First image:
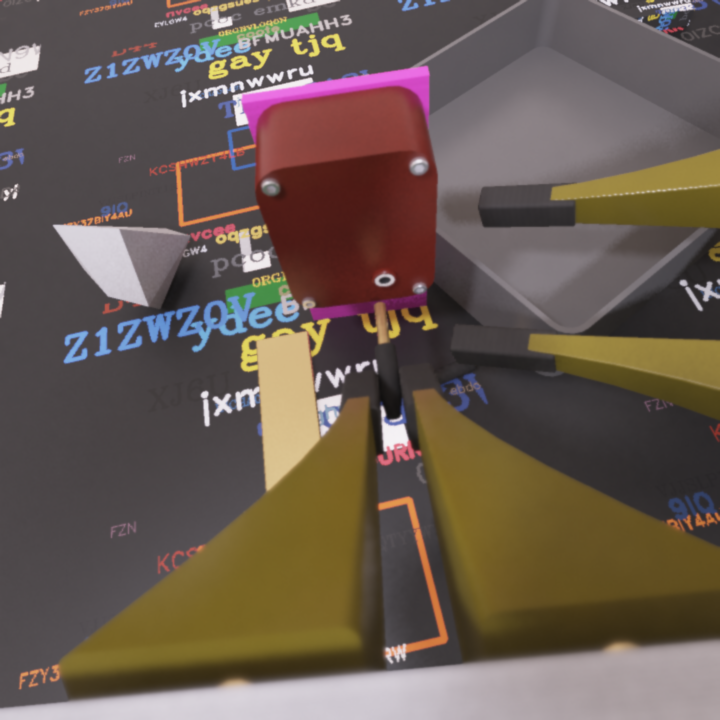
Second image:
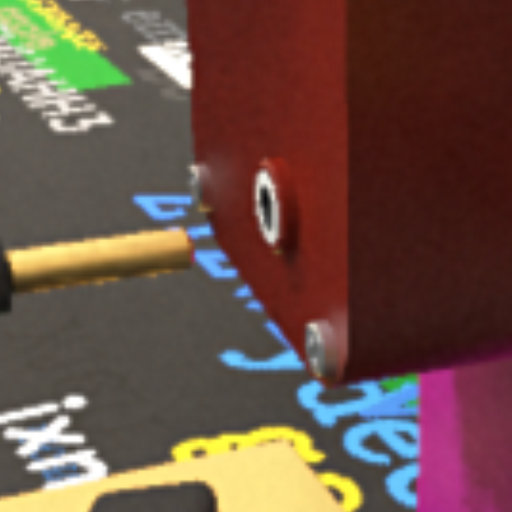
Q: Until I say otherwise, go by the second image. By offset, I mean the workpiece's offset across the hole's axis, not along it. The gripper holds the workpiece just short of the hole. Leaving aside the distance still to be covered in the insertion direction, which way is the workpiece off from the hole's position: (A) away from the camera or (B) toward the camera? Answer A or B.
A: A
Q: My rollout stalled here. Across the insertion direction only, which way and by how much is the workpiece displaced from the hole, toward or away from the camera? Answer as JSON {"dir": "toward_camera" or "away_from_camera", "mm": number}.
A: {"dir": "away_from_camera", "mm": 4}
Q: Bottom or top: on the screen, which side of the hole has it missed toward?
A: bottom
